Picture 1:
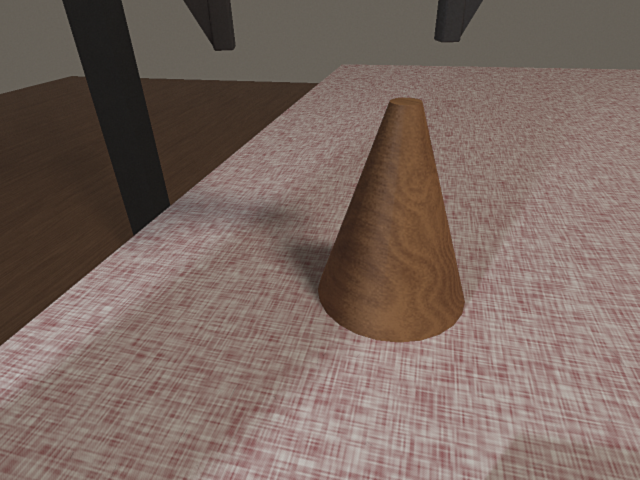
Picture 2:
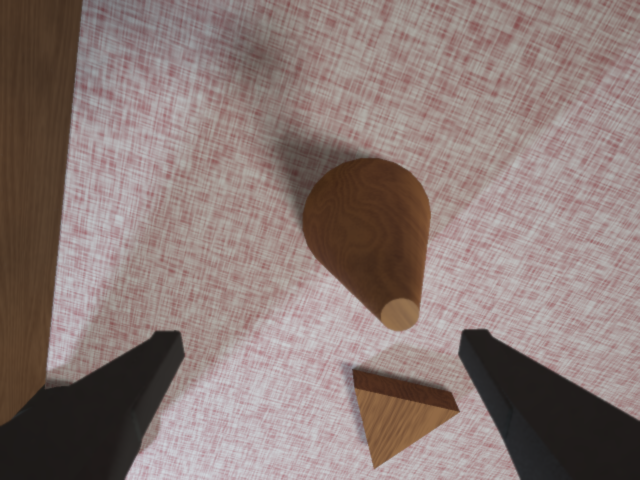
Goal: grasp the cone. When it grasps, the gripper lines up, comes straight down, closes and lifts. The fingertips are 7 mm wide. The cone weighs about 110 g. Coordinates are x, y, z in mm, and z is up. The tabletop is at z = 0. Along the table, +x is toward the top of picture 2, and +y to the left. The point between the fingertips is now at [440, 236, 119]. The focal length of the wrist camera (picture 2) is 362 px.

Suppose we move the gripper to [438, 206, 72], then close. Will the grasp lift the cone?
Yes

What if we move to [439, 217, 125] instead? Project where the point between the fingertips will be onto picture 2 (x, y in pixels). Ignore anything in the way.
[392, 360]

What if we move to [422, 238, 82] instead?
[315, 319]

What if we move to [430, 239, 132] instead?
[311, 404]
